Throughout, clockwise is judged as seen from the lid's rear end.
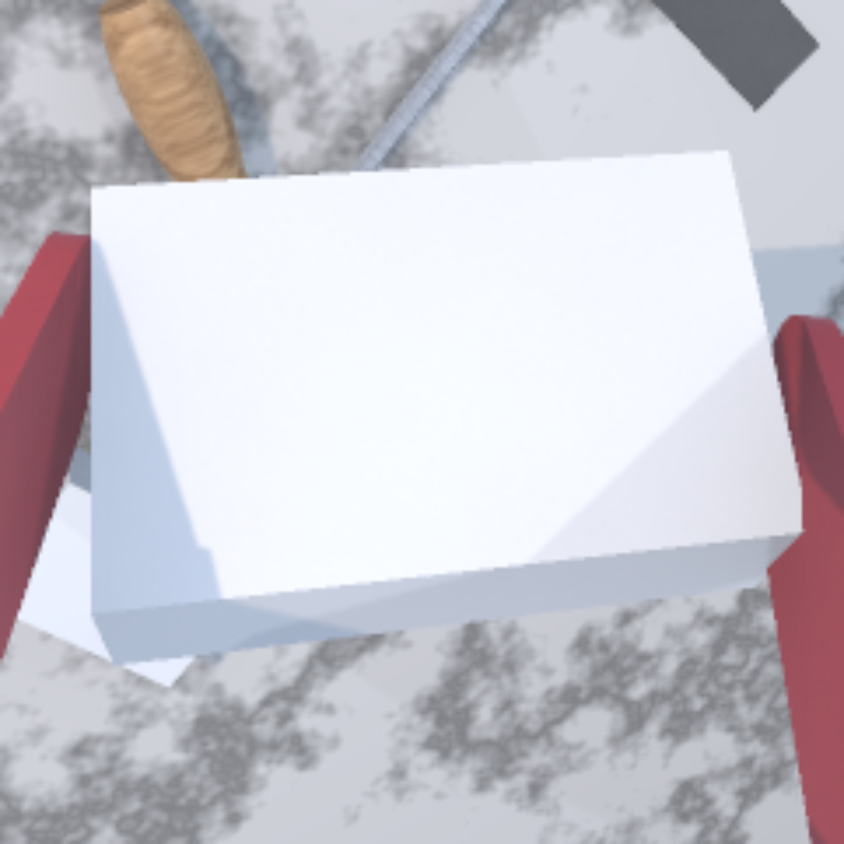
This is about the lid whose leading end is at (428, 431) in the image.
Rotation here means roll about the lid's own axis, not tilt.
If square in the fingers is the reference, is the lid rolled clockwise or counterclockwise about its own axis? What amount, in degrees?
Counterclockwise, 12 deg
